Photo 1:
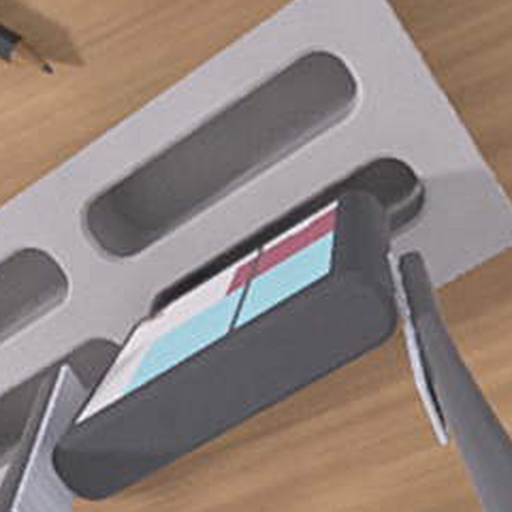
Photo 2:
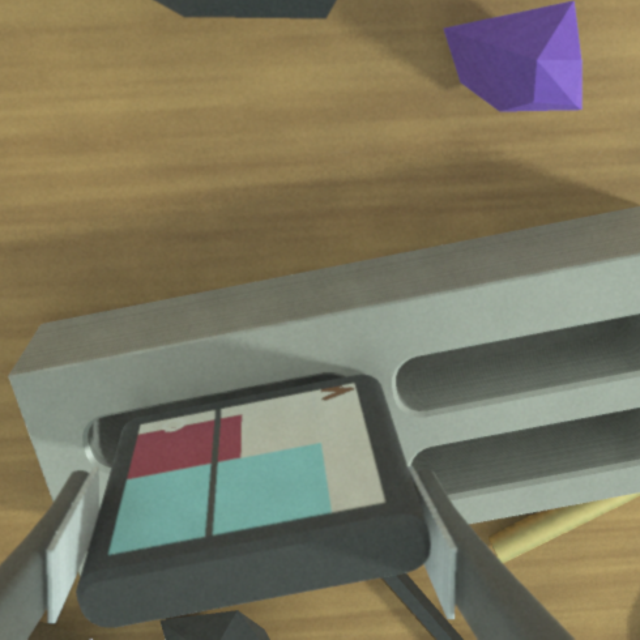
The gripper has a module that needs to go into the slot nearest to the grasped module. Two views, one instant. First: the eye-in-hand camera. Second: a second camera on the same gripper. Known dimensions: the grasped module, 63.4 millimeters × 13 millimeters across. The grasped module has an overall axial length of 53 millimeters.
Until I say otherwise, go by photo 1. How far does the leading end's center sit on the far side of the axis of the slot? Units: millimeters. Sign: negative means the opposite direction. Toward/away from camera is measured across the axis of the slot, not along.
6.6
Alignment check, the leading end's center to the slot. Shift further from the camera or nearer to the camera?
Nearer
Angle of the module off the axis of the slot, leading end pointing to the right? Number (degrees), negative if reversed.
0
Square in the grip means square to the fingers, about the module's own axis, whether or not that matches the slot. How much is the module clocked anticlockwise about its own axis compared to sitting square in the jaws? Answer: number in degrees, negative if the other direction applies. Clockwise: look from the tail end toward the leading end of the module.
12
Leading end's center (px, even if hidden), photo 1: (255, 281)
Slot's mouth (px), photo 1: (284, 259)
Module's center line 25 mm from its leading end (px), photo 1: (239, 326)
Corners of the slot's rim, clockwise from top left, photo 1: (143, 306), (397, 146), (436, 207), (183, 360)
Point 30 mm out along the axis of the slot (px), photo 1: (270, 311)
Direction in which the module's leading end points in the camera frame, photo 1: [0.10, -0.31, 0.94]
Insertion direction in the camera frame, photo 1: [0.09, -0.31, 0.95]
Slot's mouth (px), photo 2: (221, 424)
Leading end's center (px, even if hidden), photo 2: (253, 416)
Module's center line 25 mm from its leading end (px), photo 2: (253, 480)
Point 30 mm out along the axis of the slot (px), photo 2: (214, 503)
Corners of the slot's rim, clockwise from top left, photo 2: (80, 423), (349, 371), (359, 425), (97, 475)
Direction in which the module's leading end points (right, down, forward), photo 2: [-0.04, -0.33, 0.94]
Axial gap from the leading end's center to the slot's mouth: 0.4 mm
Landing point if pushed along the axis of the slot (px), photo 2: (253, 415)
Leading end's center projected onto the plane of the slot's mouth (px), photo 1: (255, 280)
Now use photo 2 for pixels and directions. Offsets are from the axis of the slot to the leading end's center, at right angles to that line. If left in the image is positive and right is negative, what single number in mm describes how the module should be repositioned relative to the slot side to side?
+7.6 mm
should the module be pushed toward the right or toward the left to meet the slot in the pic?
toward the left
